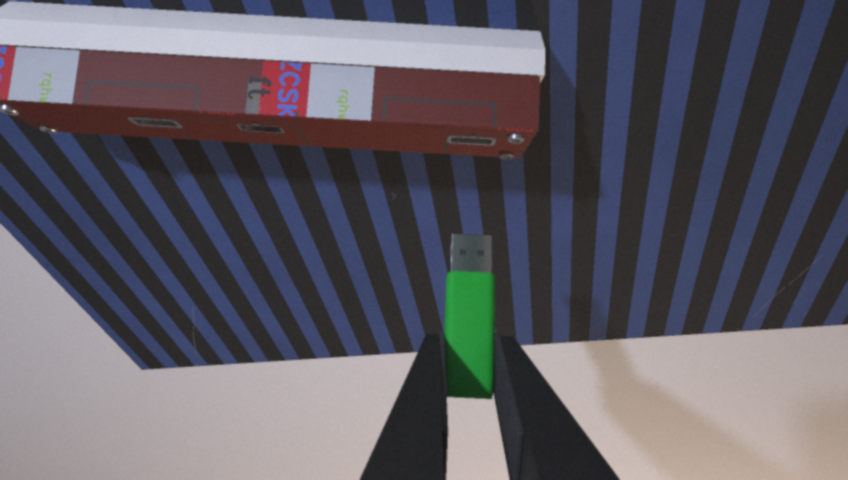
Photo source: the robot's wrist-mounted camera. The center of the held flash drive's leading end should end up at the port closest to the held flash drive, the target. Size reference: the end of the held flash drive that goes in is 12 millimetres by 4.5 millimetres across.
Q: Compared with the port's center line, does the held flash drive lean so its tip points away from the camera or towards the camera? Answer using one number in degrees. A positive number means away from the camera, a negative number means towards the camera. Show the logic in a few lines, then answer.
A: If it were straight, the held flash drive would be seen about 82° from end-on
It's seen about 72° from end-on
Its rear end leans 82 - 72 = 10° towards the camera, so its tip points away from the camera
Answer: 10
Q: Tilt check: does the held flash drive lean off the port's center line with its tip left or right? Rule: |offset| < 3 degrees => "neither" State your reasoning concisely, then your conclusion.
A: Tip at (471, 236)
30 mm back along its center line: (469, 336)
If it were straight, that would be at (466, 337)
The difference has a component of 2.4 px right
At about 3.47 px/mm, that's 2.4 / 3.47 = 0.7 mm
Its rear end leans asin(0.7 / 30) = 1° that way, so its tip points left
Answer: neither
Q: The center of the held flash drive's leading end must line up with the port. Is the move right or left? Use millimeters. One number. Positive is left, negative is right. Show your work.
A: Tip at (471, 236), port at (471, 140)
Gap along the axis ≈ 29.8 mm
Pushed straight in, it lands at (475, 140)
Its miss has a component of 4.3 px right
Scale that way ≈ 3.26 px/mm
Offset = 4.3 / 3.26 = 1.3 mm
Answer: 1.3
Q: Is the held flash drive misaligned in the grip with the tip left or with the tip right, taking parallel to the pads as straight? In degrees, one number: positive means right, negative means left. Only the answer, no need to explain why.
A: 1
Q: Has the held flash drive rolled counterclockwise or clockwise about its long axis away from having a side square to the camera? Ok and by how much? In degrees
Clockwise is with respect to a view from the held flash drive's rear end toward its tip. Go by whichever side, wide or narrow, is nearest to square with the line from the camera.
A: clockwise, 5 degrees
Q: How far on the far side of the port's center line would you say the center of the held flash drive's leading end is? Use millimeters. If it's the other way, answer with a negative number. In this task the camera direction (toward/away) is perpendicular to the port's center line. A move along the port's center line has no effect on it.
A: -0.1
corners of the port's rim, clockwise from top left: (451, 136), (492, 139), (490, 144), (450, 142)
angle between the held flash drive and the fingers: 55 degrees
